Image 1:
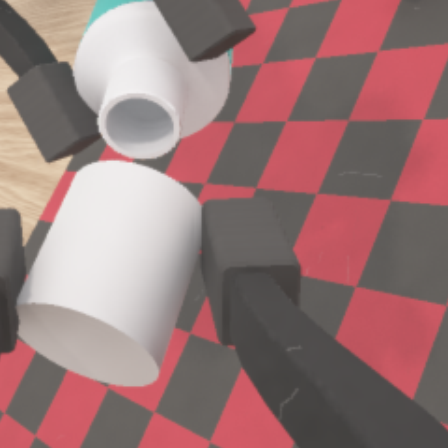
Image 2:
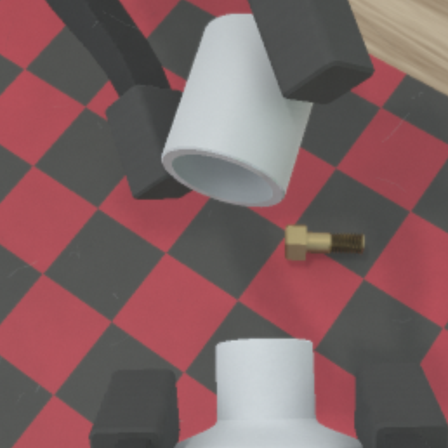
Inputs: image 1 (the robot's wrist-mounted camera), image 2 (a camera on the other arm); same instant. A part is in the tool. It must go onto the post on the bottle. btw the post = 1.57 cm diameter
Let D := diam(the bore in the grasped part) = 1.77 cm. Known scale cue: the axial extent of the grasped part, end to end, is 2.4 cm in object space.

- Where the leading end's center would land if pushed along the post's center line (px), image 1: x=159, y=105
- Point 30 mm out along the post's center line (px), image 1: x=113, y=237
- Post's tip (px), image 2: x=264, y=343
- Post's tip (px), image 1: x=139, y=126
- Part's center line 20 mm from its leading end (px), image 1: x=93, y=319
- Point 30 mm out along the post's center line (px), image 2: x=258, y=167
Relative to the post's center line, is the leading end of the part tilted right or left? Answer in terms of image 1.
Right
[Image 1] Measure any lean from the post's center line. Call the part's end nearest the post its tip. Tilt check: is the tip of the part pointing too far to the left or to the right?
right
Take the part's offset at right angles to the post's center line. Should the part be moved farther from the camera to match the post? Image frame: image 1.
Yes
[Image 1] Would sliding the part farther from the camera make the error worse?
No
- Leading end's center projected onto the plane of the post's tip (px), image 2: x=225, y=343
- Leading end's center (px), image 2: x=222, y=180
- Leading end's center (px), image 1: x=139, y=205
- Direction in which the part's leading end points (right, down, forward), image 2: [-0.29, 0.94, -0.19]
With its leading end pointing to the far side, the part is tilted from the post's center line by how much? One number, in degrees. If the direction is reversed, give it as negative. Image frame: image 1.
-16
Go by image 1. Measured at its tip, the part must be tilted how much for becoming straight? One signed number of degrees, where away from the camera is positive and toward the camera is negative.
+16°
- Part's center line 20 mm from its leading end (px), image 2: x=256, y=75
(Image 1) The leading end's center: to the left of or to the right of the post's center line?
Right
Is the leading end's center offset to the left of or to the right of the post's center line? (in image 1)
Right
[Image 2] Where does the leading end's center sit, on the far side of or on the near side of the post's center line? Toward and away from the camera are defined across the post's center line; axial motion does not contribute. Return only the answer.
Near side
